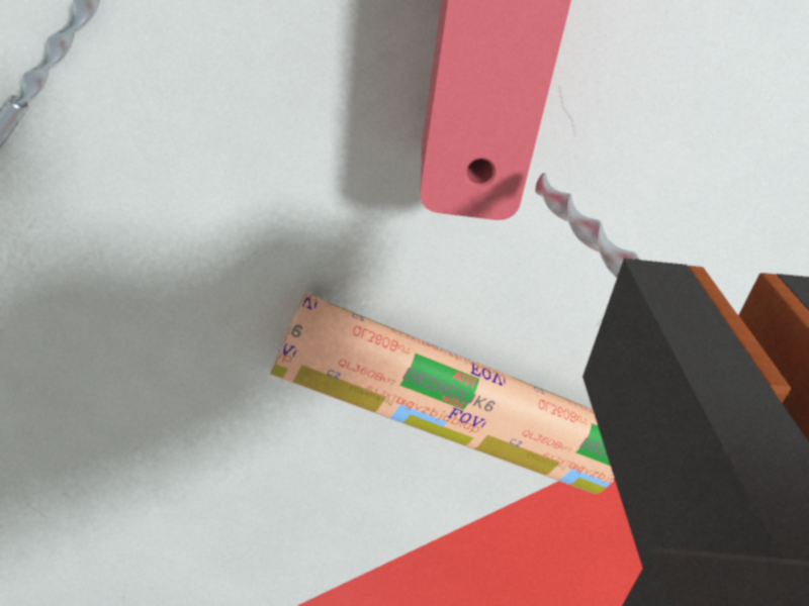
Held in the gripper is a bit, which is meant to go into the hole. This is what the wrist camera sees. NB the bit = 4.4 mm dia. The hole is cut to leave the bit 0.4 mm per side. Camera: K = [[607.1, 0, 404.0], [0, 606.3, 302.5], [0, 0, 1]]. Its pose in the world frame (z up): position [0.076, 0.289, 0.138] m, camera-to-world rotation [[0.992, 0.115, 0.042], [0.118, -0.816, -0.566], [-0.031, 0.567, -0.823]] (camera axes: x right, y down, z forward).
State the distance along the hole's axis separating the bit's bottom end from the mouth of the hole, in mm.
5.3
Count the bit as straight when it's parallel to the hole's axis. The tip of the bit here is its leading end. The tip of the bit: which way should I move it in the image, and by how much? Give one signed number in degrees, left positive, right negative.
-13°
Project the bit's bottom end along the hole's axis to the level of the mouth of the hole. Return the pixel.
[536, 172]
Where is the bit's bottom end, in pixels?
[541, 183]
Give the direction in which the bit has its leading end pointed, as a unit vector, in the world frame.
[-0.23, -0.05, -0.97]
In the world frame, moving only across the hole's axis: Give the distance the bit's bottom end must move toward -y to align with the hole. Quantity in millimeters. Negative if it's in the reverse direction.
1.4
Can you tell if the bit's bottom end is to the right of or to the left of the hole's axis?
right
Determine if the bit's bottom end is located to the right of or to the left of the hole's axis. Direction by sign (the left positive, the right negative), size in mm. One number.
-10.2
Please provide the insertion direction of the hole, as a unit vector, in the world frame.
[0.00, 0.00, -1.00]
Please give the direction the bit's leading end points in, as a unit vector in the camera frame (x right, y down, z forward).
[-0.20, -0.53, 0.82]
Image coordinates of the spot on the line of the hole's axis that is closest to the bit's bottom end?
[482, 183]
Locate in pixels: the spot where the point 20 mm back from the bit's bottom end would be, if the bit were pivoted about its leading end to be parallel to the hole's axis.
[560, 234]
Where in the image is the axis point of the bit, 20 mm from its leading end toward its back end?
[589, 230]
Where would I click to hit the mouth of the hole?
[480, 172]
